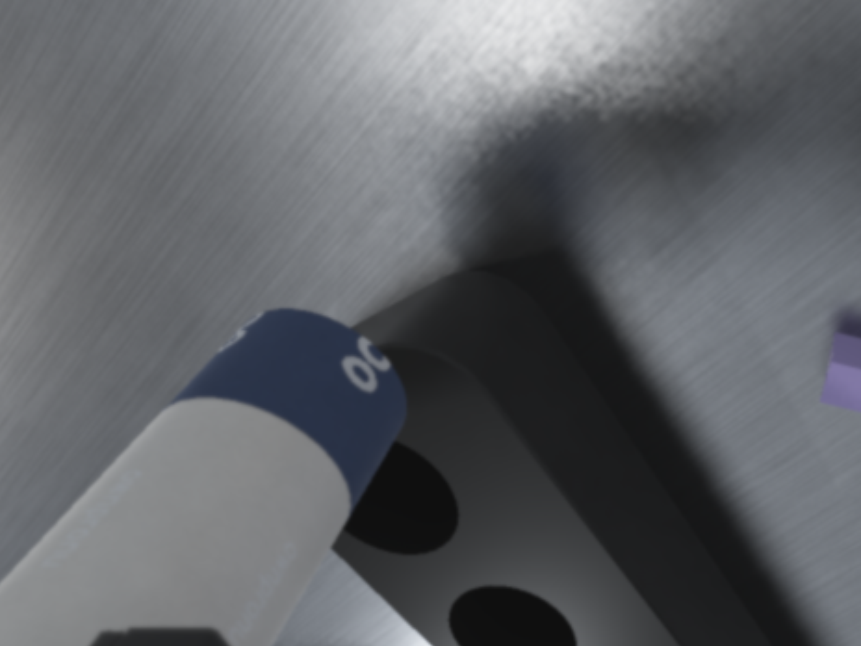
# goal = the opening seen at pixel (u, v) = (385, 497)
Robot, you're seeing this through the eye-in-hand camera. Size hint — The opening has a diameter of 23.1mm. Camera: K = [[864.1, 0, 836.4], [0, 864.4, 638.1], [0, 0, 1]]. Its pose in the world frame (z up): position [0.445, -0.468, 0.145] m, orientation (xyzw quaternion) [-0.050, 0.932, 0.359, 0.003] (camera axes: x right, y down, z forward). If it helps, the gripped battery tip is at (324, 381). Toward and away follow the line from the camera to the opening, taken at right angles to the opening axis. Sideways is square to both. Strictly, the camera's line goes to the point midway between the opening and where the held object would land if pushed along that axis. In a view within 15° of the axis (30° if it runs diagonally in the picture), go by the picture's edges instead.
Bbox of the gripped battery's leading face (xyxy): [236, 306, 407, 447]
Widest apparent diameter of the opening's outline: 162 px
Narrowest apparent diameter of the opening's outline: 105 px
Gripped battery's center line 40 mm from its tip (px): (168, 591)
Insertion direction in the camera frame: [0.04, -0.67, 0.74]
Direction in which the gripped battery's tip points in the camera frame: [0.00, -0.74, 0.67]
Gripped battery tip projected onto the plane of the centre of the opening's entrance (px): (356, 351)
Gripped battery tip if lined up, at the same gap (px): (358, 531)

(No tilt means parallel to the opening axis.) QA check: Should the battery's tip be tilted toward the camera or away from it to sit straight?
The tip should be tilted 1.8° away from the camera.

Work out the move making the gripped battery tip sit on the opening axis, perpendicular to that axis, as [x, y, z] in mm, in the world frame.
[2.4, 24.7, 0.0]

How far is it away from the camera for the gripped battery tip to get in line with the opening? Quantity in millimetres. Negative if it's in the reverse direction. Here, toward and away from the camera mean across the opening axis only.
19

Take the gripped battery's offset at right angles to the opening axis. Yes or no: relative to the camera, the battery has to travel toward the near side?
No

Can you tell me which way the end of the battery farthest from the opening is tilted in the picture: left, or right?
Right

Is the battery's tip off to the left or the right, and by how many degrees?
The left, 5.7°

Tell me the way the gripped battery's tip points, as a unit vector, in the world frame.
[0.05, -0.09, -0.99]

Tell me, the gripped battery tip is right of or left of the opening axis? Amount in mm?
Left, 16 mm

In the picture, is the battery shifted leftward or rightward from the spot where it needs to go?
It's shifted leftward.

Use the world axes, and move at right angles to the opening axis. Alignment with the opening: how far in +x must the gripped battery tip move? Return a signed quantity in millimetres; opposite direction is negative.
2
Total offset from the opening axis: 25 mm
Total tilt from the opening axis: 6.0°
